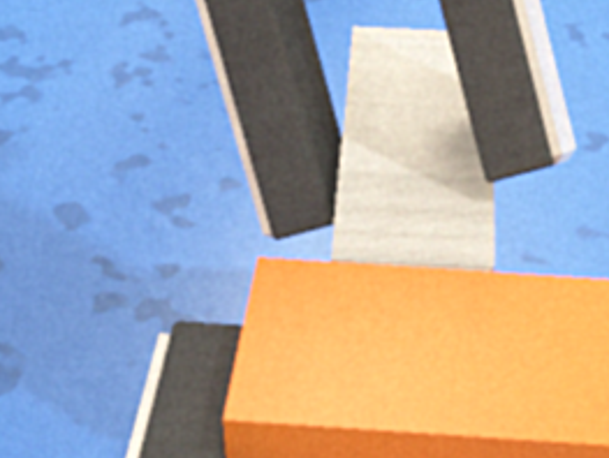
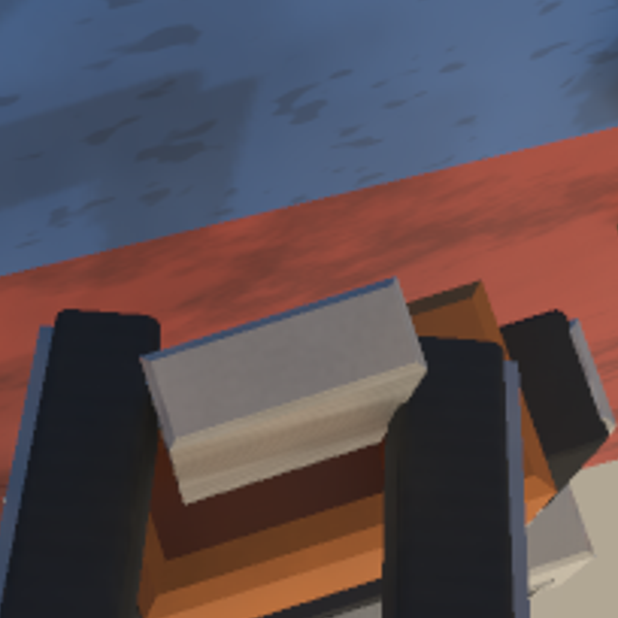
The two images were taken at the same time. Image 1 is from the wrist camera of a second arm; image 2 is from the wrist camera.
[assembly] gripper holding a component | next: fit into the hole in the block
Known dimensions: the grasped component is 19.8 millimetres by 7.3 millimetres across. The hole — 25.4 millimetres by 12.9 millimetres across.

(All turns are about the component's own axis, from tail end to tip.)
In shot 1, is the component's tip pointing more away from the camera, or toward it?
toward

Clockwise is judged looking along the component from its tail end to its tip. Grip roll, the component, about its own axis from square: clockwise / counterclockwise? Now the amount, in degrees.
22 degrees counterclockwise

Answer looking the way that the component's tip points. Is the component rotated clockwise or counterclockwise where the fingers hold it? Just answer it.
counterclockwise

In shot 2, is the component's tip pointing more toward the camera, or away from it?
away

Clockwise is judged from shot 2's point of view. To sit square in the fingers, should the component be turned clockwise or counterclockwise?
clockwise
